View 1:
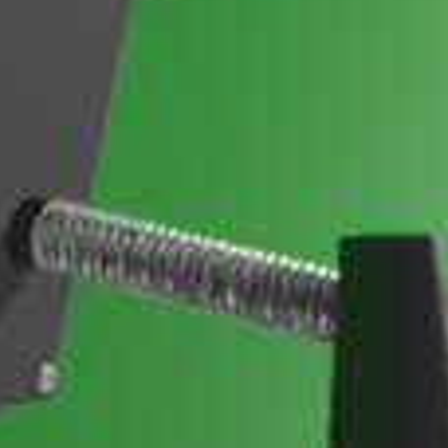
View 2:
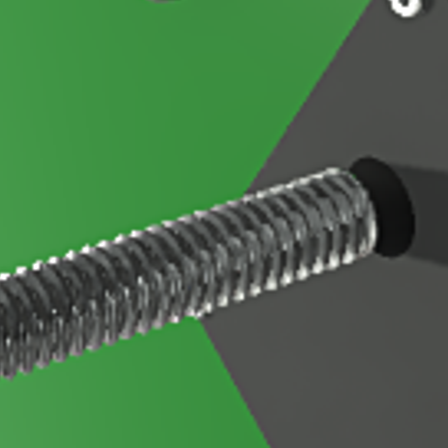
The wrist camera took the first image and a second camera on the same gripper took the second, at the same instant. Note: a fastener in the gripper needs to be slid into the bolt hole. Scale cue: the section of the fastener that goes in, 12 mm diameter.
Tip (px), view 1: [50, 233]
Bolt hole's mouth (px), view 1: [29, 233]
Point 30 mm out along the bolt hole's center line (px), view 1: [185, 275]
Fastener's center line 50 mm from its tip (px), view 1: [321, 304]
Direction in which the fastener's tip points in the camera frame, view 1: [-0.93, -0.24, 0.27]
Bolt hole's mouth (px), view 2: [378, 207]
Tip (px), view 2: [349, 212]
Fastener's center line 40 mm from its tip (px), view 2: [63, 307]
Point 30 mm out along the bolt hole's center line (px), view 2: [168, 277]
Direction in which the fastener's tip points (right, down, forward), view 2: [0.92, -0.28, 0.27]
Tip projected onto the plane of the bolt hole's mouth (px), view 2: [371, 204]
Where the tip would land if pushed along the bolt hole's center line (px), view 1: [33, 229]
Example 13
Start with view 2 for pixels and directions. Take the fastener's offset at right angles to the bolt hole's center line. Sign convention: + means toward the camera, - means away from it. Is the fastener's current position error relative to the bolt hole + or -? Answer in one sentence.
The error is -.
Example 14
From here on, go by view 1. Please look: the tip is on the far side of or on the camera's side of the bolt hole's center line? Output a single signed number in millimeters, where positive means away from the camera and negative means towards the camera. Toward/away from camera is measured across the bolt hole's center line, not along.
0.9
